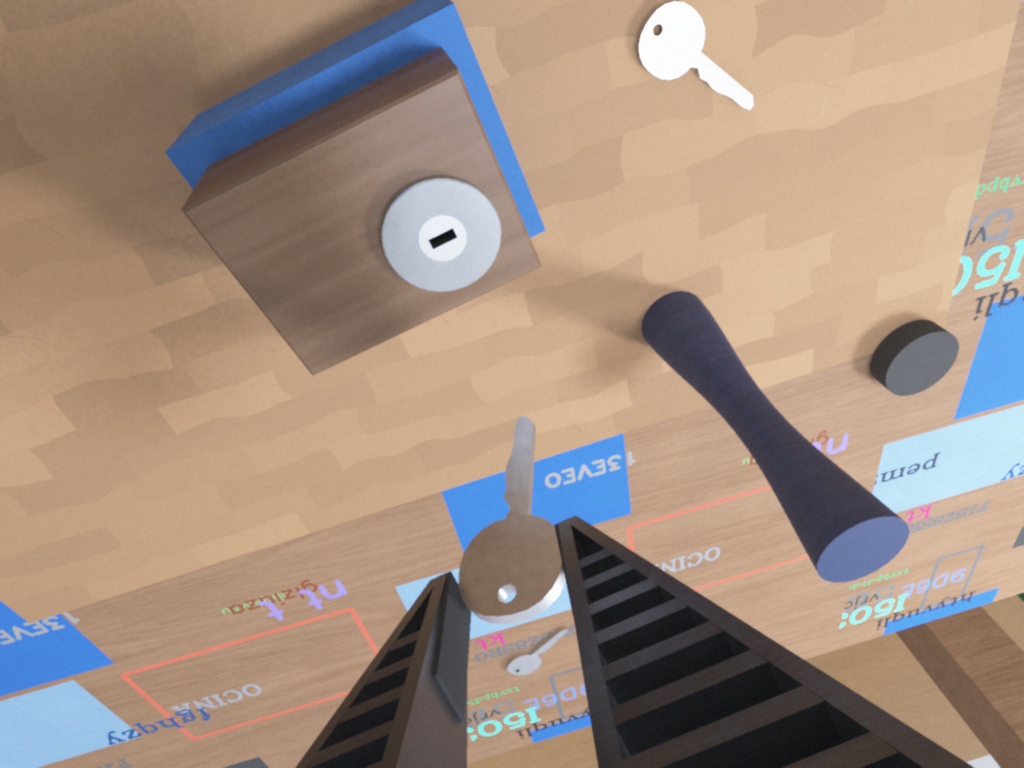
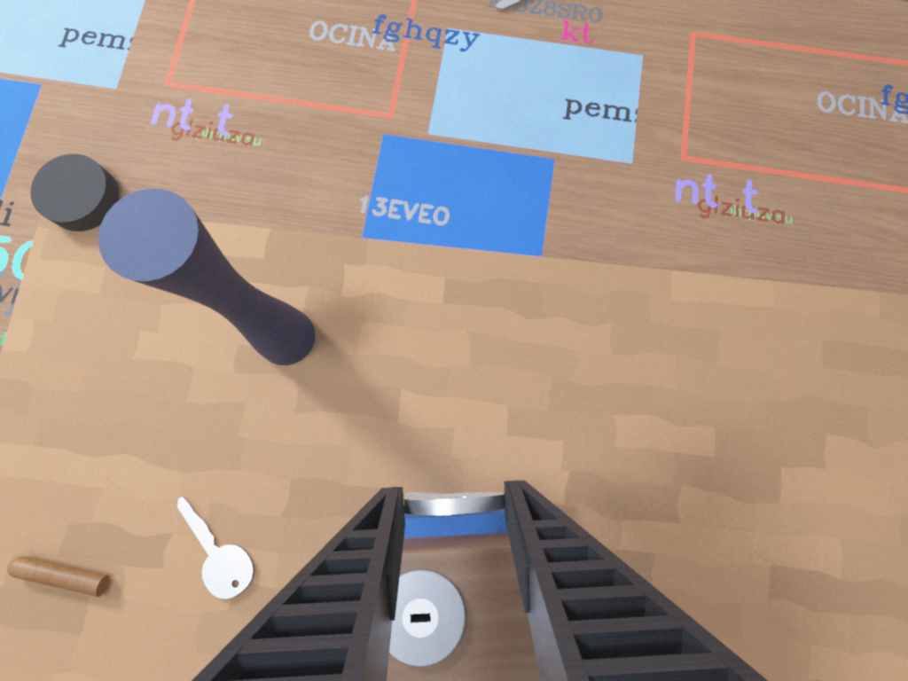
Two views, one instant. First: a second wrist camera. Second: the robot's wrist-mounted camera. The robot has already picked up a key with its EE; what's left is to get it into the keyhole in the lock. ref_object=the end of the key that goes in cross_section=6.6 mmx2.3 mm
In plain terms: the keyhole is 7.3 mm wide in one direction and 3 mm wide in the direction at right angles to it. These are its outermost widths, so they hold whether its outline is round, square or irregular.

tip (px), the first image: (523, 419)
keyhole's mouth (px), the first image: (442, 238)
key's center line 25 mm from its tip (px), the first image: (517, 494)
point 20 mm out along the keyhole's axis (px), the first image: (452, 271)
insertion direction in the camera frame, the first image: [-0.20, -0.57, 0.80]
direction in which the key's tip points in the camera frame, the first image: [0.07, -0.67, 0.74]
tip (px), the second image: (413, 496)
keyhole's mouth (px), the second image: (420, 617)
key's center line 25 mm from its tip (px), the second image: (433, 499)
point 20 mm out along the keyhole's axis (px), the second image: (416, 635)
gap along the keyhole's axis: 29.4 mm
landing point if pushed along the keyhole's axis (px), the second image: (418, 491)
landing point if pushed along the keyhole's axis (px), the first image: (502, 359)

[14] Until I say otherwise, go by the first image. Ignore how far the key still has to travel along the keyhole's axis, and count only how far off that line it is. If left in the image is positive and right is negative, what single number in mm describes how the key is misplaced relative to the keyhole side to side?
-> -5.2 mm

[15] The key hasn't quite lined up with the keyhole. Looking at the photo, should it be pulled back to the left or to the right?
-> It should be pulled back to the left.

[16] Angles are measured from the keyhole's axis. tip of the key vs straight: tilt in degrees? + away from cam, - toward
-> -2.9°

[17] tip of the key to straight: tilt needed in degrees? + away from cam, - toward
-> +2.9°

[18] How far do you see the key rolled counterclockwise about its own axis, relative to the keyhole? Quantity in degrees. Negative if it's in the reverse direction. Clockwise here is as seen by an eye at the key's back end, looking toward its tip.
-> 0.0

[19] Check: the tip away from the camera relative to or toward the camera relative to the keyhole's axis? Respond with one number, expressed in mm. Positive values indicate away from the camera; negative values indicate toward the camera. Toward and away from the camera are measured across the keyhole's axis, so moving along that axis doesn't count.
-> 42.8
